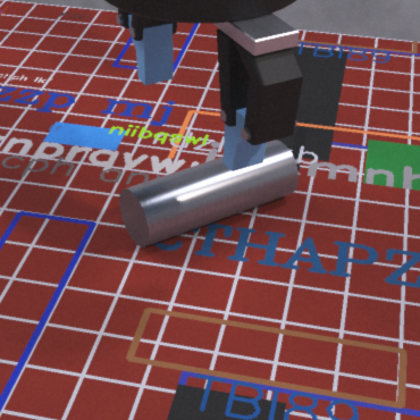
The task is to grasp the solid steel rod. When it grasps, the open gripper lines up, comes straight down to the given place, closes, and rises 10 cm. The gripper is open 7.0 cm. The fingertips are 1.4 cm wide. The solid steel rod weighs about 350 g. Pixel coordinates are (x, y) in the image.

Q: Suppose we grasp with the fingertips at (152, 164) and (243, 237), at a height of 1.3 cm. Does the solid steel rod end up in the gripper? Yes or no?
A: Yes
